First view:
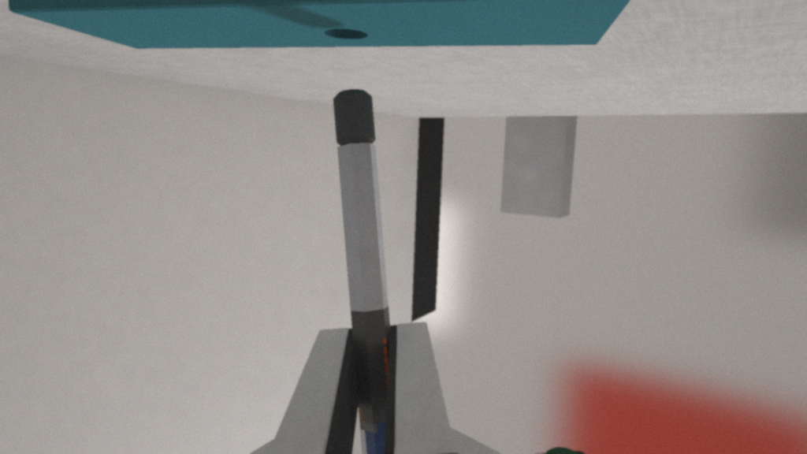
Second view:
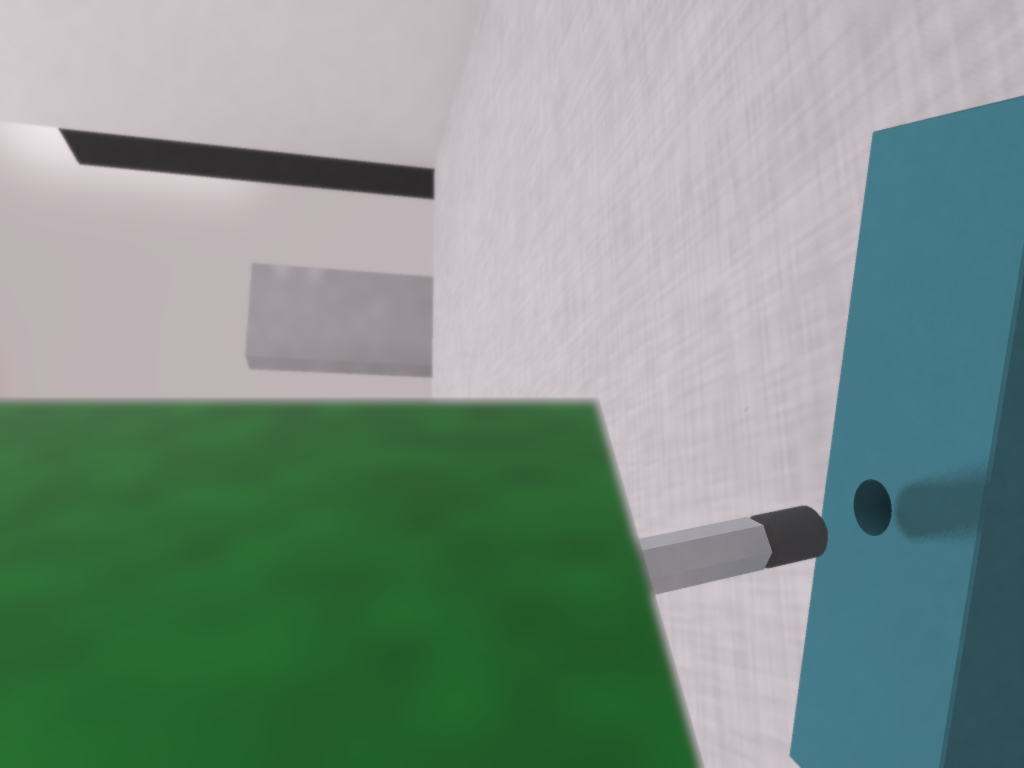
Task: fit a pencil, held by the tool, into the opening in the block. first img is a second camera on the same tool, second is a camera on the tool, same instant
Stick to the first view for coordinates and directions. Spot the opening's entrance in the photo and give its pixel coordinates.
[346, 34]
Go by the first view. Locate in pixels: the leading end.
[352, 93]
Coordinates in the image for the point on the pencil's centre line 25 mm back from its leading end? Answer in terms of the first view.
[363, 226]
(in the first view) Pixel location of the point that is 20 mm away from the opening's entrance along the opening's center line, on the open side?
[344, 140]
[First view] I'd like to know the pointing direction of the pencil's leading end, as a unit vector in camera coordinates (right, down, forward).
[-0.08, -1.00, 0.01]
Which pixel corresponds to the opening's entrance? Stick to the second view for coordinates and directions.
[872, 507]
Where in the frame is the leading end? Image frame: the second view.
[814, 530]
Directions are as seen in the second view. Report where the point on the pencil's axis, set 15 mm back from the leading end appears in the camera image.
[723, 549]
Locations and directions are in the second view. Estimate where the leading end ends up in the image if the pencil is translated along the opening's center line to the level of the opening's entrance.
[884, 530]
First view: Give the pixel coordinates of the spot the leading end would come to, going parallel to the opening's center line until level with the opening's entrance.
[353, 30]
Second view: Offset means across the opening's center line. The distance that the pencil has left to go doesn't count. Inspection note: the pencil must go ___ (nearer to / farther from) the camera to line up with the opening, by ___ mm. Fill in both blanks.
Farther from, 2 mm
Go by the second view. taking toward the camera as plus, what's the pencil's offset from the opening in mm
+2 mm
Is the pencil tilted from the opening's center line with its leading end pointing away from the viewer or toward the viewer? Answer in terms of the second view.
Away
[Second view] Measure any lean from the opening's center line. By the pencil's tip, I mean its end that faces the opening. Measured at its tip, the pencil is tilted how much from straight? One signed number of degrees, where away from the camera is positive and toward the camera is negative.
+4°
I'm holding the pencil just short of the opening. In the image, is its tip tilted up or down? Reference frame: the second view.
Up
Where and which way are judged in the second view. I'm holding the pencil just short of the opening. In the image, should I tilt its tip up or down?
Down
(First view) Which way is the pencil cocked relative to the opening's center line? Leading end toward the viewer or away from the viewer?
Away
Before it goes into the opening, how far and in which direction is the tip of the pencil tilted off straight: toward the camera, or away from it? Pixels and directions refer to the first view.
9° away from the camera
